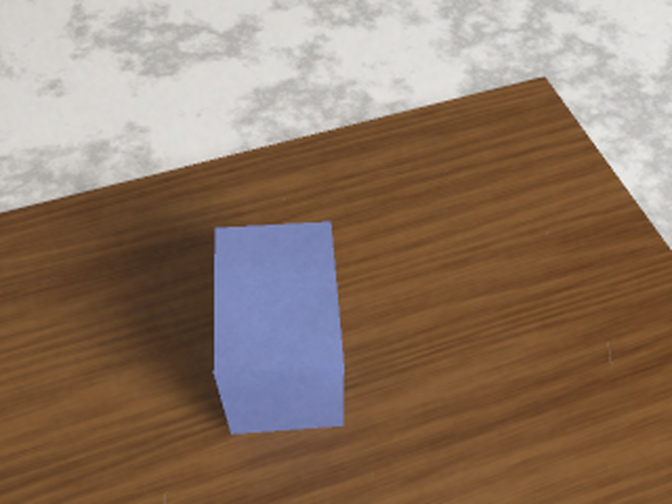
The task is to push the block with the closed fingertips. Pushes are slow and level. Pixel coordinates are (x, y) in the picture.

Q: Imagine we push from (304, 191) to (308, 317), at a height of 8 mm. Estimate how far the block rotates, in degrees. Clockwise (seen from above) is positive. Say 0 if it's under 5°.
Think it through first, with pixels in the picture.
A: In the picture, it goes mostly down.
The center of mass is at (280, 329). Projected to the push's height, it's at (283, 350).
The push's line passes right of the center of mass.
Pushing down, right of the center of mass, turns it clockwise.
Answer: 15
